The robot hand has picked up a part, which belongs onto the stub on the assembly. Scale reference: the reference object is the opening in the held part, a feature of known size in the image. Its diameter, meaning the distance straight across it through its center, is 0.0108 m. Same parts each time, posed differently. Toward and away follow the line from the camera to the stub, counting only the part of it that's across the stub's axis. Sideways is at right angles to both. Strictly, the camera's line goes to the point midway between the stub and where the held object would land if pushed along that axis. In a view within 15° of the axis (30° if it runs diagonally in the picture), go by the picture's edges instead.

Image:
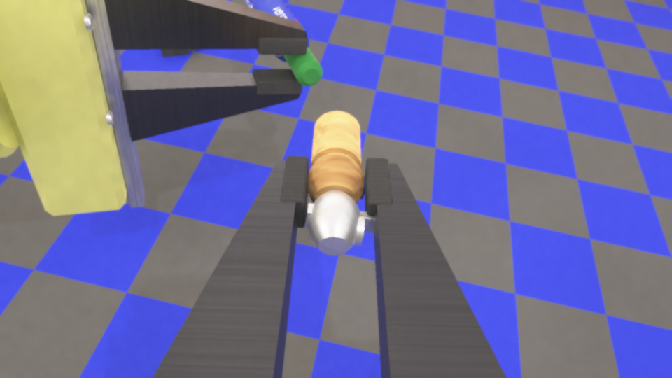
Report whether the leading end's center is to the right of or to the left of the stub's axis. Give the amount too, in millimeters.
2 mm left
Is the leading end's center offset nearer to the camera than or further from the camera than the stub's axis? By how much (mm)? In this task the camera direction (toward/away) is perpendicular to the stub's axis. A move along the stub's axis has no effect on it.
4 mm further
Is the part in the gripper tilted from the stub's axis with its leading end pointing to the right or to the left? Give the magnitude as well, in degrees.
19 deg right
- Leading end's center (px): x=337, y=129
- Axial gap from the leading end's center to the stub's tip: 30 mm

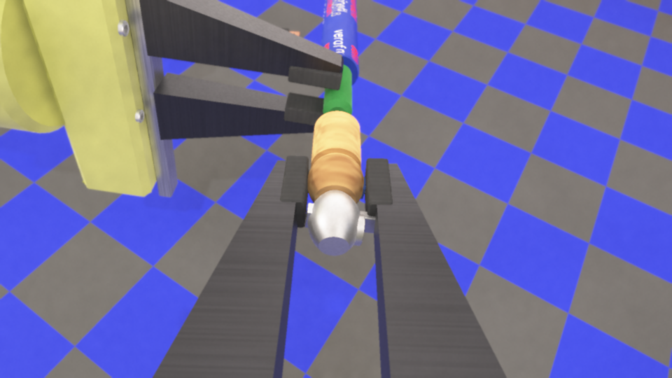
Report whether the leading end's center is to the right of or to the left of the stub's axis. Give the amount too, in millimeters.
0 mm
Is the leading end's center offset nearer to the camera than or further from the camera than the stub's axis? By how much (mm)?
0 mm
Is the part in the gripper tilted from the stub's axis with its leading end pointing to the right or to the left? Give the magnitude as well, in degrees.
0 deg
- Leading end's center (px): x=337, y=129
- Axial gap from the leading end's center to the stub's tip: 9 mm

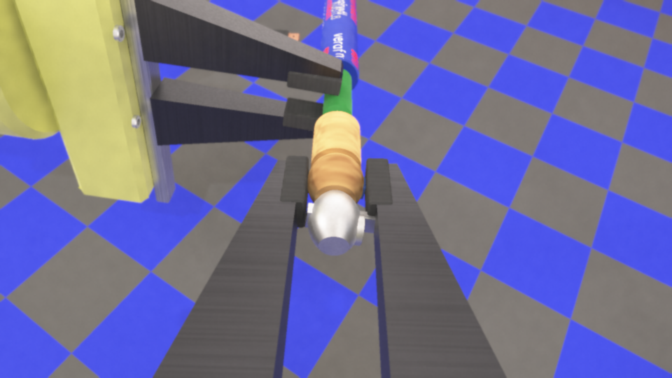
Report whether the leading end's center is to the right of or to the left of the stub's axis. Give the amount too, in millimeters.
0 mm
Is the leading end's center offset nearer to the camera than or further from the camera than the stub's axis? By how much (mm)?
0 mm
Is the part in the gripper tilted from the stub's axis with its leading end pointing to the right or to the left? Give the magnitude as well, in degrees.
0 deg
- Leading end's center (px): x=337, y=129
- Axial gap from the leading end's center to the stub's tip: 5 mm

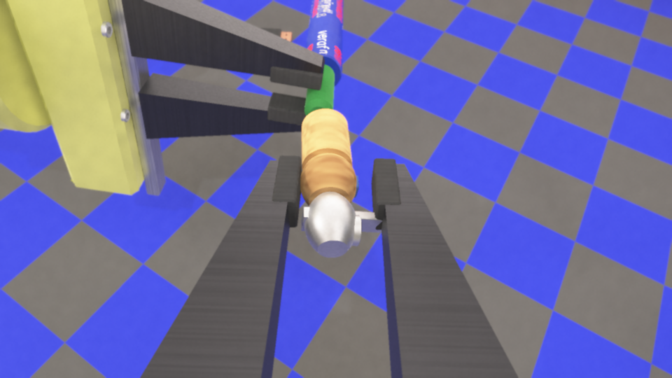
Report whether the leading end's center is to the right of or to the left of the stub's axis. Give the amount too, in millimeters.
2 mm right
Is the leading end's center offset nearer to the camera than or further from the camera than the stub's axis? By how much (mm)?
3 mm nearer
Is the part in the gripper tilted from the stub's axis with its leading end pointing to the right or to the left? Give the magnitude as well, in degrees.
5 deg left
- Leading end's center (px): x=324, y=126
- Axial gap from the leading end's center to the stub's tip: 11 mm

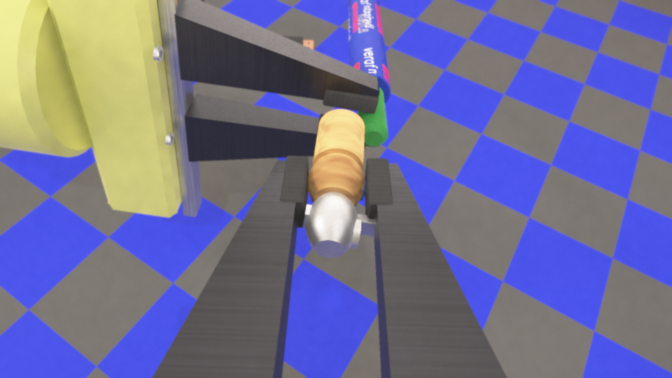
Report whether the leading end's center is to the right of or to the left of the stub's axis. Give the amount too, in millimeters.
11 mm left
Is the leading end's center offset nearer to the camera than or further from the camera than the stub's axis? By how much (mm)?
6 mm nearer
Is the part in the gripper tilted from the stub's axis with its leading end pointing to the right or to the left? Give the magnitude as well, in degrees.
3 deg right
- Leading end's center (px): x=341, y=127
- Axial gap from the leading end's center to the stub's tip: 1 mm

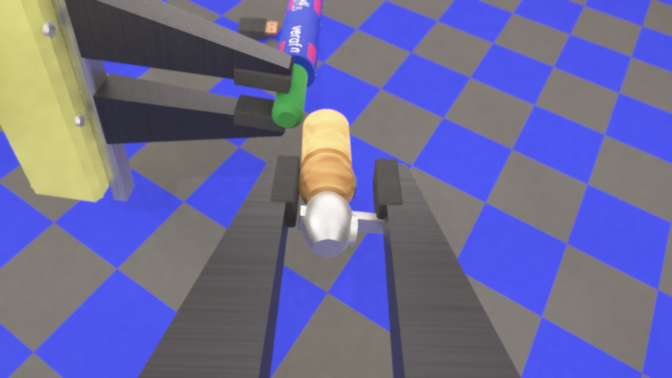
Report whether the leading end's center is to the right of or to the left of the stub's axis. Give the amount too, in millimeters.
13 mm right
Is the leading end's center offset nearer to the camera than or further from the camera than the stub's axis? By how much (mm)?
1 mm further
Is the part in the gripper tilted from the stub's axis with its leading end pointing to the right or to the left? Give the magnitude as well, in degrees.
3 deg left
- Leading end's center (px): x=325, y=127
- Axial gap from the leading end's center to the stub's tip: 0 mm
